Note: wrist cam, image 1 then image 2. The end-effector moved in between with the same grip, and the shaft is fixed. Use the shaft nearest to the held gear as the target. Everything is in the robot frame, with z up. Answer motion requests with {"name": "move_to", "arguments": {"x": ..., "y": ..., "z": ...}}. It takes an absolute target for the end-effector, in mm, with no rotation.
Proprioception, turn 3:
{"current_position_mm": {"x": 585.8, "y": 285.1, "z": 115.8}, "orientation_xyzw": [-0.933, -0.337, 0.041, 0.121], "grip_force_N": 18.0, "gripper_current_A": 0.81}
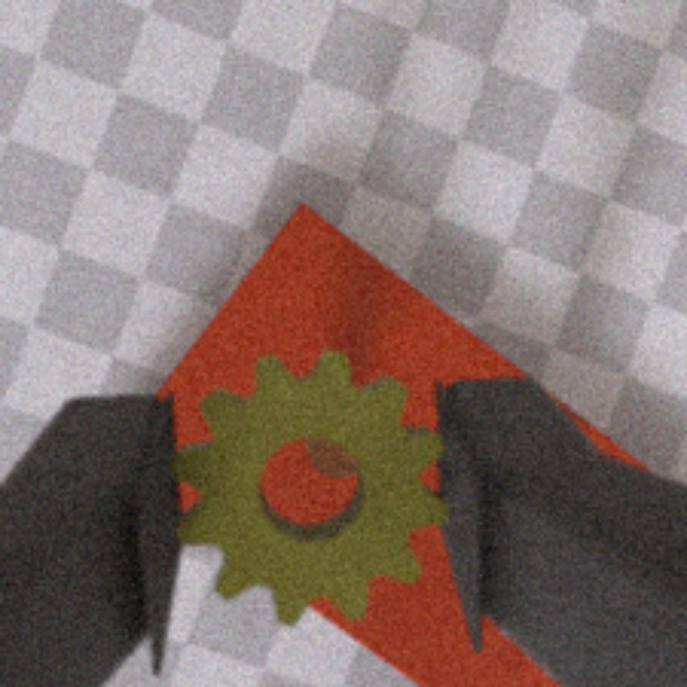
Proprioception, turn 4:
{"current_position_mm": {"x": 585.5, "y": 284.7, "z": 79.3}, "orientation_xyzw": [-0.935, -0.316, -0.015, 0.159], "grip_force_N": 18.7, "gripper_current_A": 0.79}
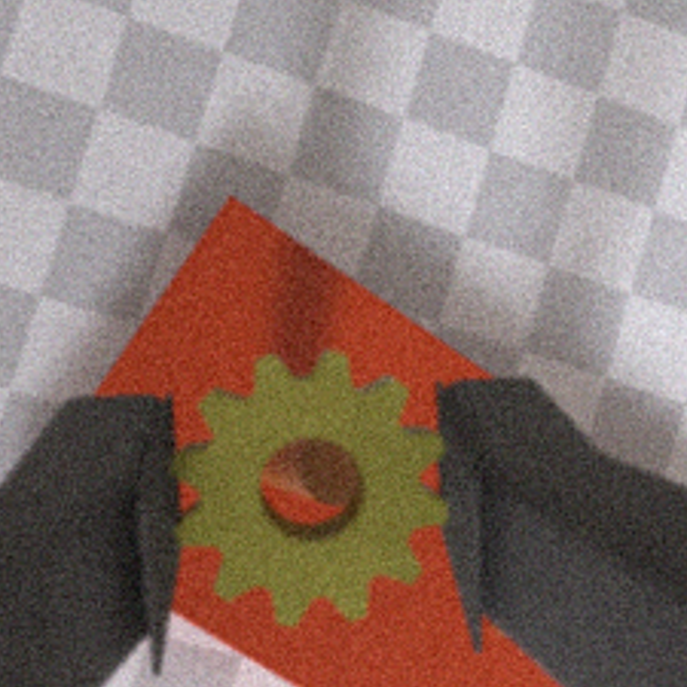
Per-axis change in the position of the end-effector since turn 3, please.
{"x": -0.3, "y": -0.4, "z": -36.5}
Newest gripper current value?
0.79 A
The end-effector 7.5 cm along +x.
{"name": "move_to", "arguments": {"x": 660.5, "y": 284.7, "z": 79.3}}
